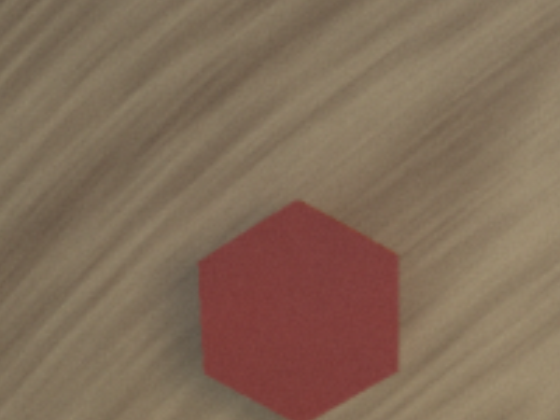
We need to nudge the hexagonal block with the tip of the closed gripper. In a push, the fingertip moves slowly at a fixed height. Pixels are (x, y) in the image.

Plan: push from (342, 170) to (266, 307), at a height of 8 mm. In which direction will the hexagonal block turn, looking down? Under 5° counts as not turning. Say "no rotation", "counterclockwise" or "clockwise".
counterclockwise
